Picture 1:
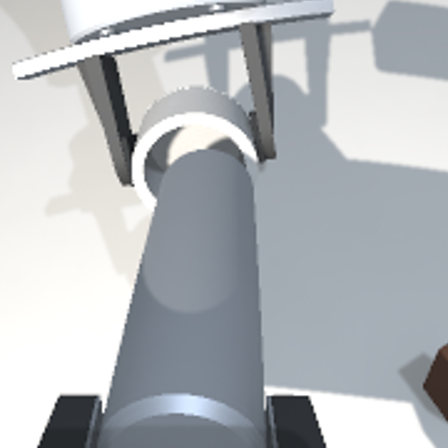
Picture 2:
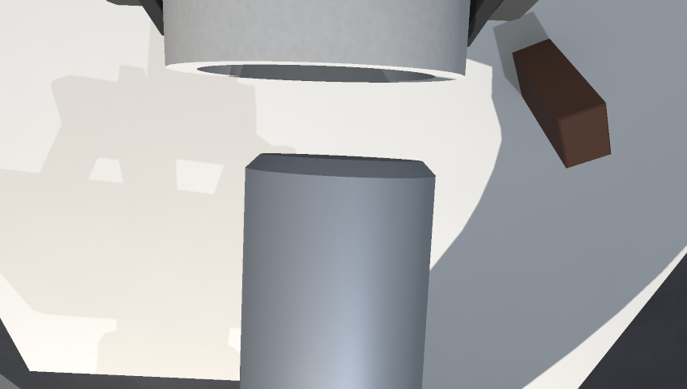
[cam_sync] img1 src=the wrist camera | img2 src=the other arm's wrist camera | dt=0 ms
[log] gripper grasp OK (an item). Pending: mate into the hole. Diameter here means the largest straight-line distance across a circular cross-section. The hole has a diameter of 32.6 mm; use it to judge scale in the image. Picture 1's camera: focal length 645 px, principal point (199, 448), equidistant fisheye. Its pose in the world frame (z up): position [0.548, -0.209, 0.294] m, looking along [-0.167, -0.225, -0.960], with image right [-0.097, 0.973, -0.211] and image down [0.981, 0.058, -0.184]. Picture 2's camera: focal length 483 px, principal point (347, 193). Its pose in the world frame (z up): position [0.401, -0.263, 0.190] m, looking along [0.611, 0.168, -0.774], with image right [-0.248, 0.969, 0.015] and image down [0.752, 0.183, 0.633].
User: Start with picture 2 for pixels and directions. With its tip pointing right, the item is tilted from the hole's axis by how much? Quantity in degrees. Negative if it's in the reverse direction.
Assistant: 1

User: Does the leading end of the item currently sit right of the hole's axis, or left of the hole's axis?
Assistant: Right

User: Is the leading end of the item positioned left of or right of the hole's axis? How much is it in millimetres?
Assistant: Right, 4 mm

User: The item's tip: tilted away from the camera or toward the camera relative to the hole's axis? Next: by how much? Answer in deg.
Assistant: Away, 5°

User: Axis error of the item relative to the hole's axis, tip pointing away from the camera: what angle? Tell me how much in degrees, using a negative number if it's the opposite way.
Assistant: 5

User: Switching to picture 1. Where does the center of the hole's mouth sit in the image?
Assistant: (194, 171)

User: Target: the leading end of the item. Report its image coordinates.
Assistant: (207, 189)

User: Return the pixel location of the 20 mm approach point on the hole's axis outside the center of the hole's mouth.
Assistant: (193, 199)

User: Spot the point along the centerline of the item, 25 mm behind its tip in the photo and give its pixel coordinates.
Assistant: (203, 224)

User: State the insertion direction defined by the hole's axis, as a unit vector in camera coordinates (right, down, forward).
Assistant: [0.01, -0.76, 0.65]

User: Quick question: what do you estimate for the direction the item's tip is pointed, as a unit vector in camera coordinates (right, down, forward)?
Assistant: [0.05, -0.71, 0.70]

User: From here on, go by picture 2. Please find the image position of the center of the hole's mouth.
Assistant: (318, 74)

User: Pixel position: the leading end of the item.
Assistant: (341, 157)

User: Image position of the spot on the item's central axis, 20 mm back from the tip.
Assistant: (335, 288)

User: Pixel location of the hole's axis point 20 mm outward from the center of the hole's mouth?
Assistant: (315, 213)

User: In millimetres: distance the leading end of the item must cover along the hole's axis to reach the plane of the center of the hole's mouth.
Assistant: 12 mm

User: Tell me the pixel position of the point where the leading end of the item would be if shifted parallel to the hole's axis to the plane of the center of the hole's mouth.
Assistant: (343, 76)

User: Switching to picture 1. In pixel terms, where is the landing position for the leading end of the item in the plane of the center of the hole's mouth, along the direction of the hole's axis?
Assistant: (207, 173)
